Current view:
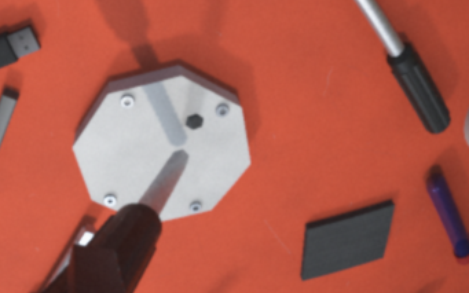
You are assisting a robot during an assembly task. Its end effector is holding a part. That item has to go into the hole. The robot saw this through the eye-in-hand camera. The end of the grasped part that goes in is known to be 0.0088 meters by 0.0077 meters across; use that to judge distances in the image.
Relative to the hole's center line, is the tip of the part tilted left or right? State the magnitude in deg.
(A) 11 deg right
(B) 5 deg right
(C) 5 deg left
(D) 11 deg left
A

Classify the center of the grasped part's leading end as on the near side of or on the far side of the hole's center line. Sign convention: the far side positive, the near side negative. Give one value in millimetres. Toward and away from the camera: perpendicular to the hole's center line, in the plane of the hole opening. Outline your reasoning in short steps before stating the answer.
Tip at (180, 157), hole at (194, 121)
Gap along the axis ≈ 10.2 mm
Pushed straight in, it lands at (178, 145)
Its miss has a component of 19.4 px to the far side
Scale that way ≈ 1.72 px/mm
Offset = 19.4 / 1.72 = 11.3 mm
Answer: 11.3

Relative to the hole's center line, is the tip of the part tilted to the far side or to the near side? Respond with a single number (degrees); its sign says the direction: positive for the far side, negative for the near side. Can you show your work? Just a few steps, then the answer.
Tip at (180, 157)
50 mm back along its center line: (159, 191)
If it were straight, that would be at (193, 229)
The difference has a component of 36.4 px to the near side
At about 1.92 px/mm, that's 36.4 / 1.92 = 19.0 mm
Its rear end leans asin(19.0 / 50) = 22° that way, so its tip points to the far side
Answer: 22

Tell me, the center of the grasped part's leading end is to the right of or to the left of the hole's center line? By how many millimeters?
10.1 mm left

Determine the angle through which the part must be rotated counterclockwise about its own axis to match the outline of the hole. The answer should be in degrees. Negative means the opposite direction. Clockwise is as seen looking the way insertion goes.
2
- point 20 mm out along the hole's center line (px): (200, 144)
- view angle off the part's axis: 18 deg
